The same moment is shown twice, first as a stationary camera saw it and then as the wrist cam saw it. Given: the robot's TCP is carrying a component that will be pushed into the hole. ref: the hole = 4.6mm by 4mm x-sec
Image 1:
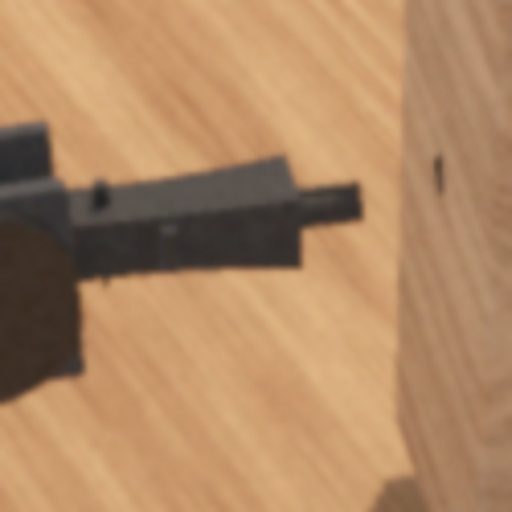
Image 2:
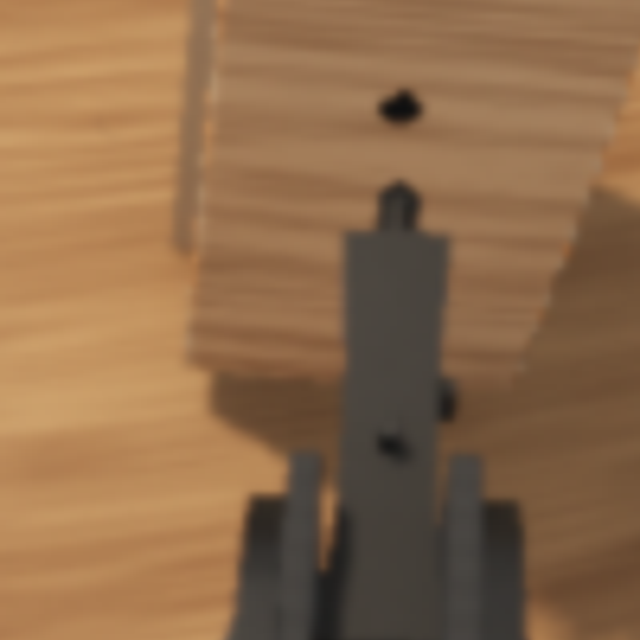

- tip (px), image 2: (398, 197)
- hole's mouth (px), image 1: (439, 175)
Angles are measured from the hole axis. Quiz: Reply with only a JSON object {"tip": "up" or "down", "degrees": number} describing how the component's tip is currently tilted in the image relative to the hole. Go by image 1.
{"tip": "down", "degrees": 2}
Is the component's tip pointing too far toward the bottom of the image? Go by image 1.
Yes
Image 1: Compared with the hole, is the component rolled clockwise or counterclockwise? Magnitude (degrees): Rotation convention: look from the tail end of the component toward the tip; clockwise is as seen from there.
Hard to tell from this view: probably between 11 degrees clockwise and 22 degrees counterclockwise. I'd look again from closer, or from another side.
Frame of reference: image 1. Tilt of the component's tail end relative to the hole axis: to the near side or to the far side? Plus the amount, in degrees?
far side, 1 degree
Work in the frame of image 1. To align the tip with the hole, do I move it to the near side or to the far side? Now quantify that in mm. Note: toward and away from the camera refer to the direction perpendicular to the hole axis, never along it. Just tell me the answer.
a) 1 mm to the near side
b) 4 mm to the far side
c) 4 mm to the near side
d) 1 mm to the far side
a
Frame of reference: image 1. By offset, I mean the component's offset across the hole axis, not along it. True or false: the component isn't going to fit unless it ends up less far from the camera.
True
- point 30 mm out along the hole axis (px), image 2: (402, 422)
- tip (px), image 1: (360, 204)
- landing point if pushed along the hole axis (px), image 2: (398, 125)
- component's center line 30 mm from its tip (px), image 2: (384, 525)
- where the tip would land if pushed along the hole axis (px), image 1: (439, 193)
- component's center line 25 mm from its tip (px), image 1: (103, 232)
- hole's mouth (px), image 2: (400, 109)
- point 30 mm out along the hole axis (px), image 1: (131, 219)
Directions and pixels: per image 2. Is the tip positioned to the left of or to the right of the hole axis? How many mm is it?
0 mm
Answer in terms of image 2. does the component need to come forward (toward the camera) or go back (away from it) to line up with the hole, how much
forward, 2 mm
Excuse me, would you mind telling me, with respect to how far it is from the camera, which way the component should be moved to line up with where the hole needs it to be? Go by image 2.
Nearer the camera
